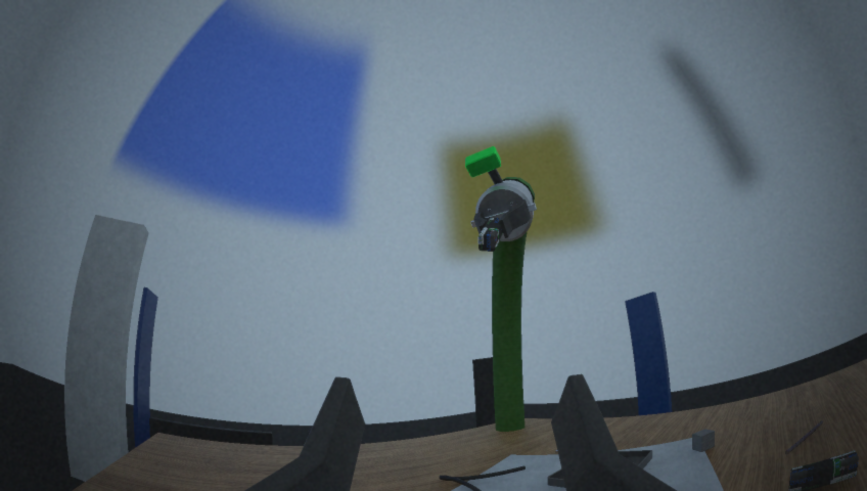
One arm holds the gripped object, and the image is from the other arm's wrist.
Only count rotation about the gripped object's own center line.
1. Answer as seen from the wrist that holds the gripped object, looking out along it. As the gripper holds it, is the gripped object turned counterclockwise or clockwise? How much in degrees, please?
counterclockwise, 18°
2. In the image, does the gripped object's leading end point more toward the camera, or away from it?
toward
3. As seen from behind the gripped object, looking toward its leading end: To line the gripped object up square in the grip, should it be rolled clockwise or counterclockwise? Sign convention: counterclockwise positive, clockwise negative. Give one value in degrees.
-18
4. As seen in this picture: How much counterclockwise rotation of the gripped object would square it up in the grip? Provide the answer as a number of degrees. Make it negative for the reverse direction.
+18
